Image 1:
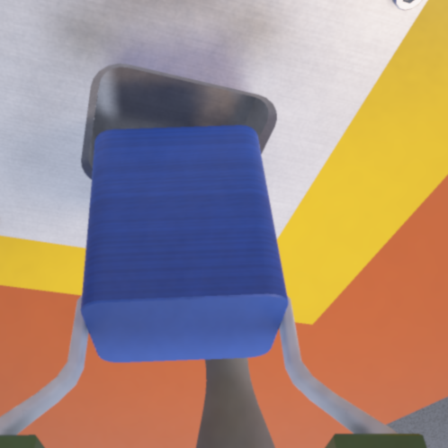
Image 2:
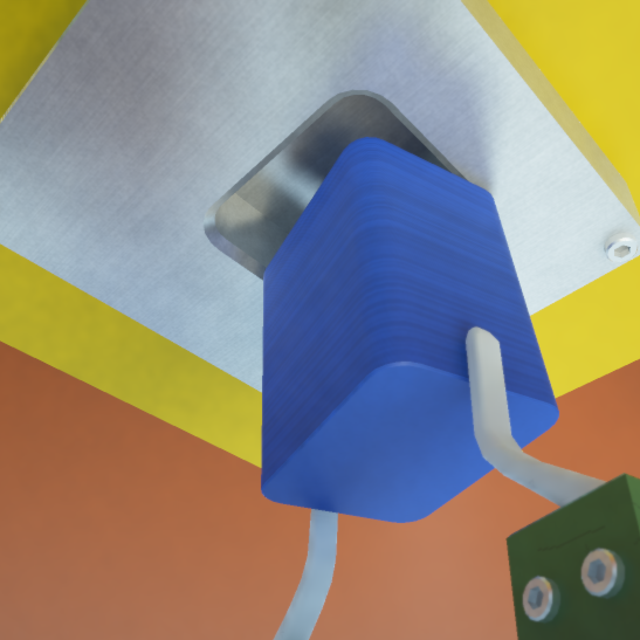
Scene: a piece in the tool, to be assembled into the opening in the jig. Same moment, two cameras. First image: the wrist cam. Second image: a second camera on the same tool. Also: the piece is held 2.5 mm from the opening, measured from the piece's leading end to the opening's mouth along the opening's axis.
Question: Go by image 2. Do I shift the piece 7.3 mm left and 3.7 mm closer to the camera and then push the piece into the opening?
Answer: Not yet. Tilt the piece's rear end 6° left and 2° closer to the camera, pivoting on its leading end. Roll it 15° clockwise, as seen from its rear end. Then make that move, and guide it straight in.
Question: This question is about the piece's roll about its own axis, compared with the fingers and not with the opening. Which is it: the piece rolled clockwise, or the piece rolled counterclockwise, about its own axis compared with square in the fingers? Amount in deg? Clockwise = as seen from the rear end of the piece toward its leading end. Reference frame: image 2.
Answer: 0°
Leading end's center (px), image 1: (177, 171)
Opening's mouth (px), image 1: (175, 143)
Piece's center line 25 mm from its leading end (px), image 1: (180, 241)
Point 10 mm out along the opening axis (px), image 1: (176, 166)
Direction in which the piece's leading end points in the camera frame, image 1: [-0.04, -0.84, 0.55]
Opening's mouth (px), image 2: (340, 219)
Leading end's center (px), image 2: (375, 242)
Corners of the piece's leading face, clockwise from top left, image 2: (358, 126), (505, 197), (387, 327), (255, 283)
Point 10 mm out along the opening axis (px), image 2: (338, 251)
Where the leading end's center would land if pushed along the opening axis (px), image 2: (375, 234)
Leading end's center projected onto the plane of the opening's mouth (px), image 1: (176, 166)
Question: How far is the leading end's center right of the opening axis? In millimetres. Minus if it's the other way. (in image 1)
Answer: 0.3
